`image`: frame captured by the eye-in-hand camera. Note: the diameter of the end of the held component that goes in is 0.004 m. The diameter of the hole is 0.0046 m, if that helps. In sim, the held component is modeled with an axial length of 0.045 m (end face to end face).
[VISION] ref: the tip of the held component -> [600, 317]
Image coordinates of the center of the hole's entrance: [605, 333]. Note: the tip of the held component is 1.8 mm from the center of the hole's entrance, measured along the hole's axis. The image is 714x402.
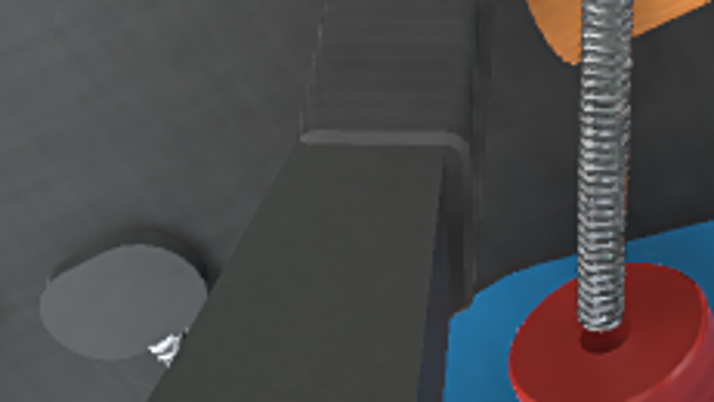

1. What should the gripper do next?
Swing the held component's rear end 18° left and 6° away from the camera, pivoting on its tip. Then guide it straight in.
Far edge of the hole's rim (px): [598, 317]
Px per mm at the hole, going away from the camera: 7.9
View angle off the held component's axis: 47°
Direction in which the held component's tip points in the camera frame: [-0.02, 0.84, 0.54]
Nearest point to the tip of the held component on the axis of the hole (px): [599, 318]
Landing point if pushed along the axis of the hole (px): [606, 332]
